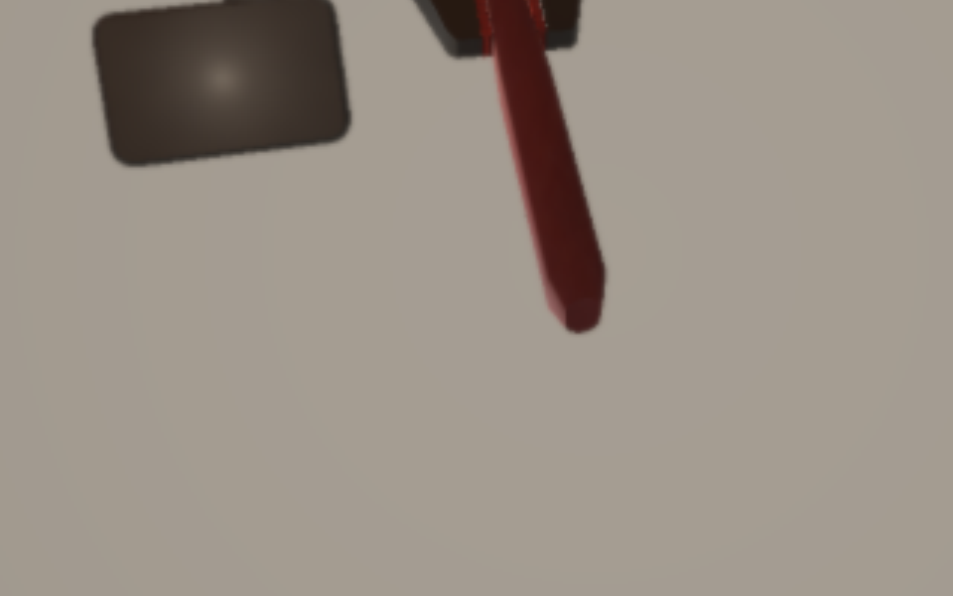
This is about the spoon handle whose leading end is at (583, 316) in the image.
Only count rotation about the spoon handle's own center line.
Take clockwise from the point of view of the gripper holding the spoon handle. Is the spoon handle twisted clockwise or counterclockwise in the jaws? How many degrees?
0°

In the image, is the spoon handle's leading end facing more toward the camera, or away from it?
toward
